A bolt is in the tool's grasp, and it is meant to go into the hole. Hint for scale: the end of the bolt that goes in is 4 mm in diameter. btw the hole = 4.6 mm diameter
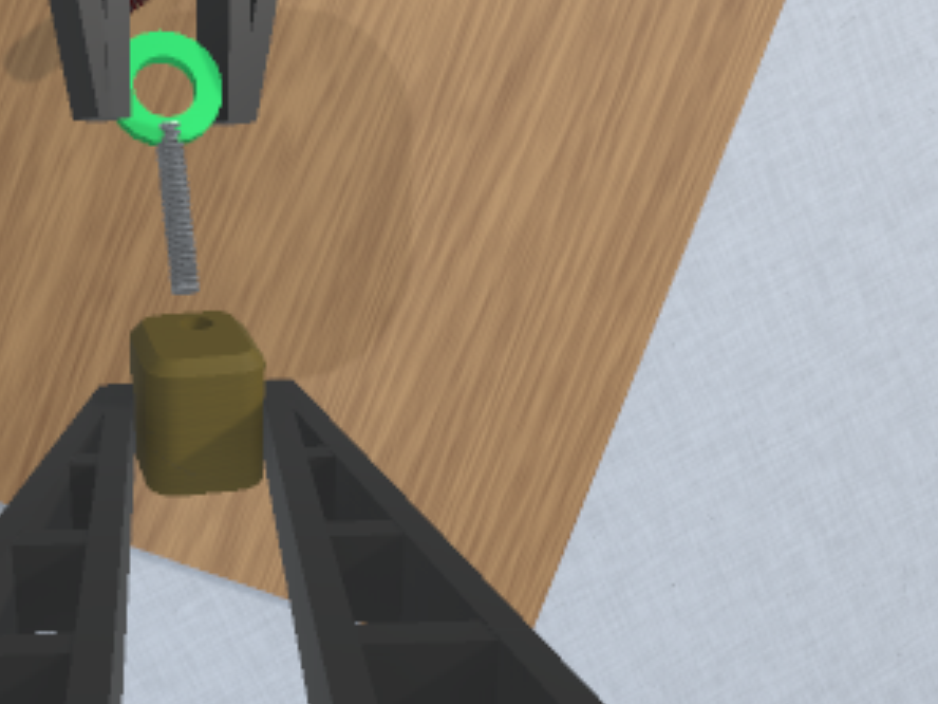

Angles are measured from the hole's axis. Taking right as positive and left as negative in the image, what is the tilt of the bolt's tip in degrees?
5.8°
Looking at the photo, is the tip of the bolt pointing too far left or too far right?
It's pointing too far right.
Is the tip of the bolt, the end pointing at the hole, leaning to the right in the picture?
Yes
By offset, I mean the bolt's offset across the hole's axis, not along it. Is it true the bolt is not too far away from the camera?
No
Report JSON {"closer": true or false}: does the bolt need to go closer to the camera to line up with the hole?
{"closer": true}
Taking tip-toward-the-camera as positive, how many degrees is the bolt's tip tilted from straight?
33.5 degrees
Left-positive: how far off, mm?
1.4 mm
